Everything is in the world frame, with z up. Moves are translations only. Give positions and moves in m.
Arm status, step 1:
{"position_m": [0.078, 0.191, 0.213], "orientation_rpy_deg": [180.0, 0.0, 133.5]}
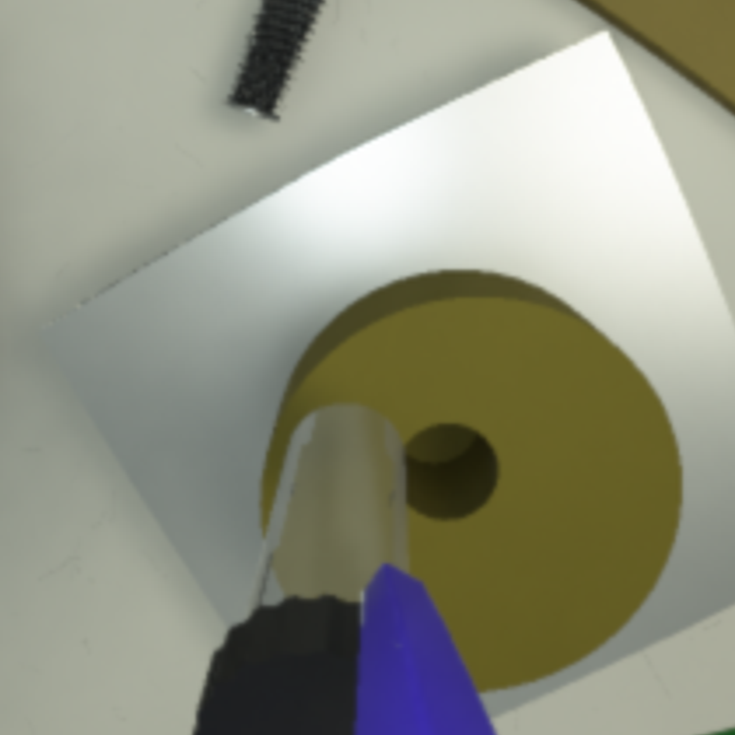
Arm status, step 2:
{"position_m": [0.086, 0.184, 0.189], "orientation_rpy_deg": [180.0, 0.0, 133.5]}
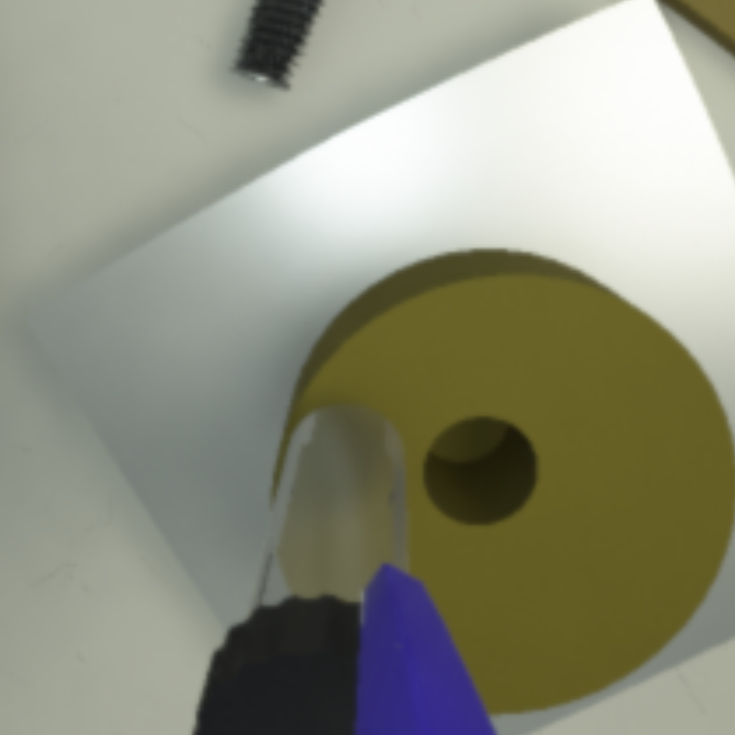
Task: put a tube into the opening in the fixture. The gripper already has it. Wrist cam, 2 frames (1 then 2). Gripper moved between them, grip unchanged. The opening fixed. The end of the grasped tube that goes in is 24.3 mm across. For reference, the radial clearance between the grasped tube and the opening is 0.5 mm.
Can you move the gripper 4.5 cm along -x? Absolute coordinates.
[0.041, 0.184, 0.189]

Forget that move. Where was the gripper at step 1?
[0.078, 0.191, 0.213]
